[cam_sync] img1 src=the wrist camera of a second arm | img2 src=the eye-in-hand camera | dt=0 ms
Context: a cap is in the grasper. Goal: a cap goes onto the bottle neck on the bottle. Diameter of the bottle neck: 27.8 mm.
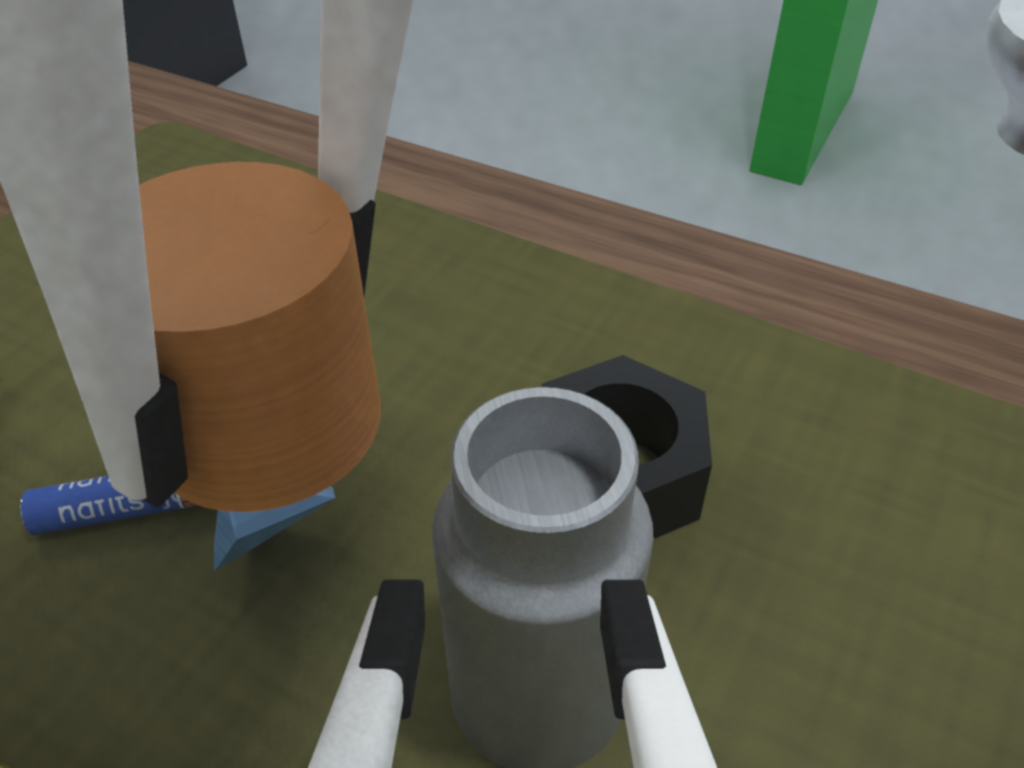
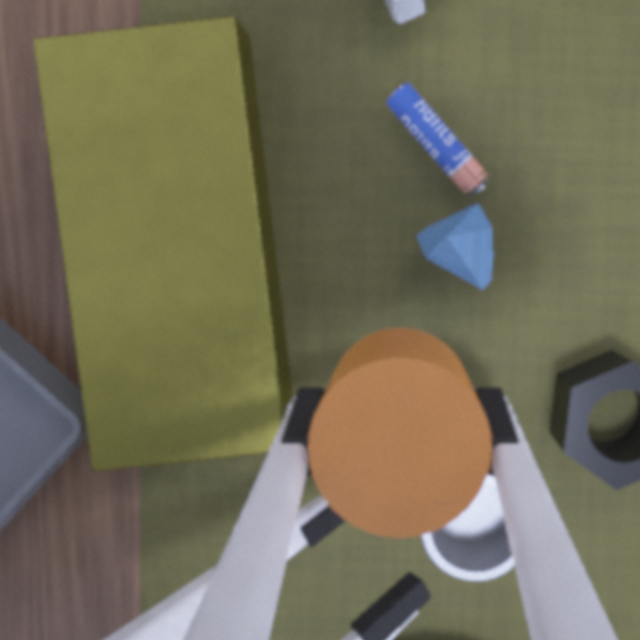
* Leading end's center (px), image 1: (266,420)
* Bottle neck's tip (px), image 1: (544,452)
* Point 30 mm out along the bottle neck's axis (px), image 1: (548,297)
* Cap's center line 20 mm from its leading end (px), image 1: (235,314)
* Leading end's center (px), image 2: (399,397)
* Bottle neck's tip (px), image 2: (476,527)
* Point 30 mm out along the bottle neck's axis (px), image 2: (496,604)
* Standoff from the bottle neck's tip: 7.6 mm
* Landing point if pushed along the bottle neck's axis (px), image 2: (399,388)
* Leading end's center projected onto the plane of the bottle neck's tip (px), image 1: (276,454)
